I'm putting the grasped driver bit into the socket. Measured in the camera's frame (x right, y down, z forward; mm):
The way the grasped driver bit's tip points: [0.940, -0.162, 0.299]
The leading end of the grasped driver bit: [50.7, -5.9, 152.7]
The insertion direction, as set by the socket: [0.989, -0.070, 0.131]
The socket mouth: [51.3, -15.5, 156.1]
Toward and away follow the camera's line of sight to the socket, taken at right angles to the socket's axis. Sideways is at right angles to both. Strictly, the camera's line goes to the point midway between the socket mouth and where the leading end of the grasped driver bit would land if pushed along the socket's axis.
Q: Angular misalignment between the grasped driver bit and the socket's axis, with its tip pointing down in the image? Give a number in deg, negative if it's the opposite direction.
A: -5.0

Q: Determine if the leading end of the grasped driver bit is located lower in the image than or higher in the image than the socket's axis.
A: lower

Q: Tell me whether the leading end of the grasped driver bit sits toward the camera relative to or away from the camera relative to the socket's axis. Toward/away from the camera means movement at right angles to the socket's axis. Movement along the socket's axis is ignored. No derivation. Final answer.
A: toward

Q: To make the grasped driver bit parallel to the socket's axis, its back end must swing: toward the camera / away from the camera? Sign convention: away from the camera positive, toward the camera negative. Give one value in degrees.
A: 10.2
